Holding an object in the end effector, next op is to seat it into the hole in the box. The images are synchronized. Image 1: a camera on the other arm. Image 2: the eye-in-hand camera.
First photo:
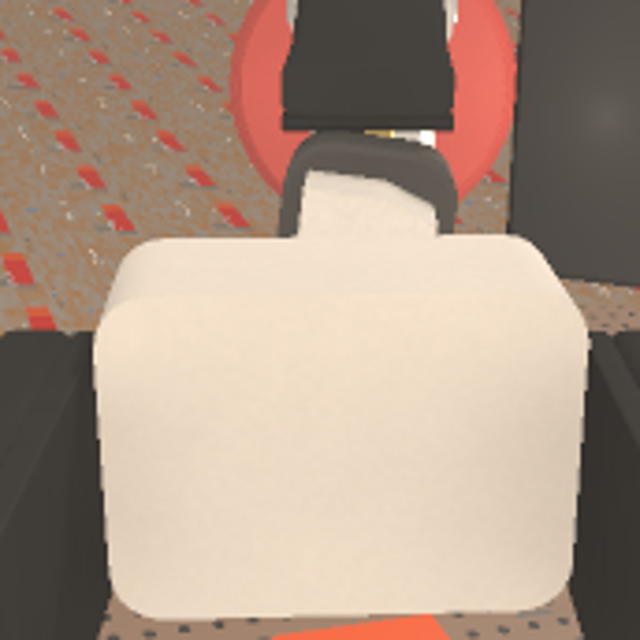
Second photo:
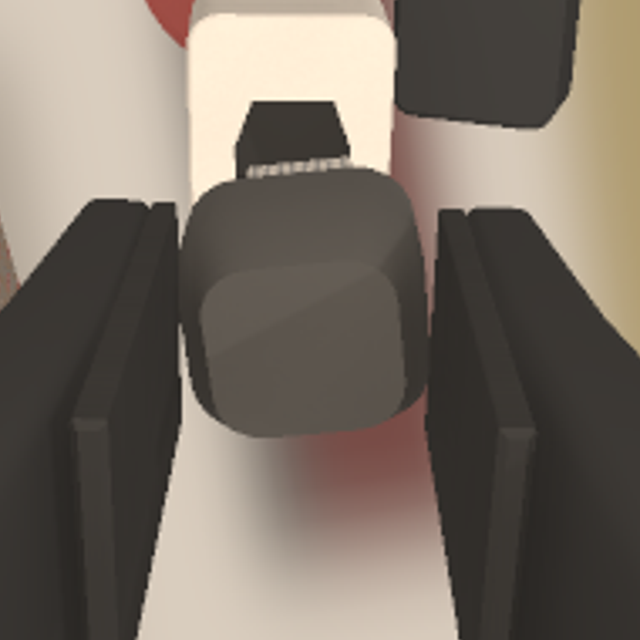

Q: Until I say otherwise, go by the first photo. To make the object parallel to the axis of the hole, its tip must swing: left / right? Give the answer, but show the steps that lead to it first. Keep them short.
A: Tip at (362, 264)
20 mm back along its center line: (364, 227)
If it were straight, that would be at (352, 219)
The difference has a component of 10.7 px right
At about 8.17 px/mm, that's 10.7 / 8.17 = 1.3 mm
Its tail end leans asin(1.3 / 20) = 4° that way, so its tip points left
Final answer: Right
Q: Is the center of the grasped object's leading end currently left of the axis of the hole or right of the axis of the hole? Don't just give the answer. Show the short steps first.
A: Tip at (362, 264), hole at (327, 382)
Gap along the axis ≈ 35.1 mm
Pushed straight in, it lands at (388, 377)
Its miss has a component of 61.2 px right
Scale that way ≈ 11.64 px/mm
Offset = 61.2 / 11.64 = 5.3 mm
Final answer: Right
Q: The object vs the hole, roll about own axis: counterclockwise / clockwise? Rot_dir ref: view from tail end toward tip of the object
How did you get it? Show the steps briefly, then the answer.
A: Across its tip, its midline runs from (295, 255) to (430, 273)
Matched to the hole, that would run from (294, 263) to (431, 264)
So it's rolled about 7° counterclockwise
Final answer: Counterclockwise
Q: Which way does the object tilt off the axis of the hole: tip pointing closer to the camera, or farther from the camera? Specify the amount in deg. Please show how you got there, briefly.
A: Tip at (362, 264)
20 mm back along its center line: (364, 227)
If it were straight, that would be at (352, 219)
The difference has a component of 9.9 px farther from the camera
At about 7.99 px/mm, that's 9.9 / 7.99 = 1.2 mm
Its tail end leans asin(1.2 / 20) = 3° that way, so its tip points closer to the camera
Final answer: Closer, 3°
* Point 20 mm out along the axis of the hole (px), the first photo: (319, 310)
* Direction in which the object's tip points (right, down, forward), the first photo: [-0.03, 0.34, -0.94]
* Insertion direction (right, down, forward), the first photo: [0.05, 0.39, -0.92]
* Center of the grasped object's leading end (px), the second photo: (306, 229)
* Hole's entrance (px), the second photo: (292, 156)
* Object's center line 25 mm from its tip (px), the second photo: (304, 328)
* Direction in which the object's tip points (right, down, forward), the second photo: [0.01, -0.39, 0.92]
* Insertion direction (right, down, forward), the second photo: [-0.04, -0.46, 0.89]
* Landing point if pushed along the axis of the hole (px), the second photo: (295, 118)
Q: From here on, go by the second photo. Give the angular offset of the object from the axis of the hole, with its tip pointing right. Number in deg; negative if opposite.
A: 2
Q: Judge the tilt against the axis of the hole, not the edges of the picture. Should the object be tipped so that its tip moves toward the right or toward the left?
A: Its tip should move toward the left.
